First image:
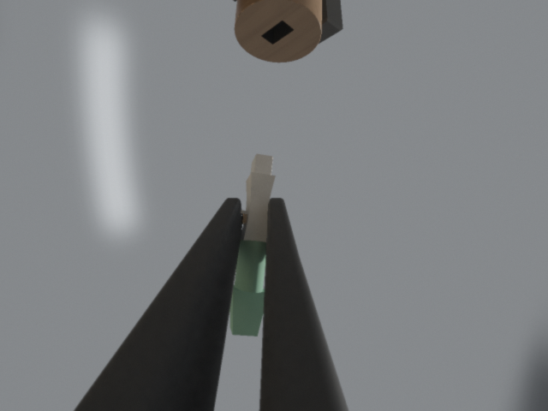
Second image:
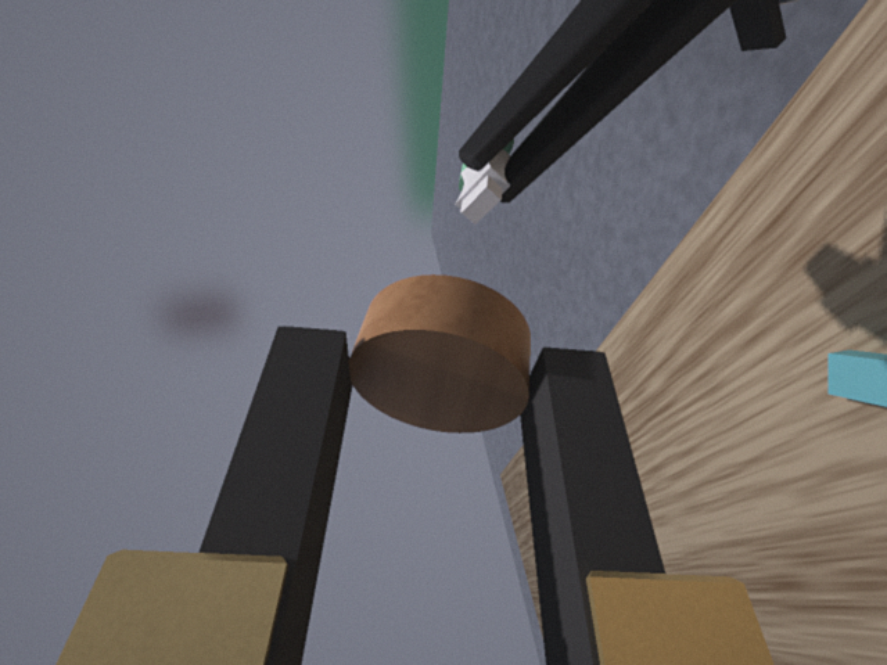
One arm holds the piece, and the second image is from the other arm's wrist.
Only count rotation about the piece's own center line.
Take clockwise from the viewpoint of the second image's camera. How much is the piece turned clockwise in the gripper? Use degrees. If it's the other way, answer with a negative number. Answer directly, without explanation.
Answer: -11
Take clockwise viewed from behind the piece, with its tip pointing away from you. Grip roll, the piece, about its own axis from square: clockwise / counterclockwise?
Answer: clockwise
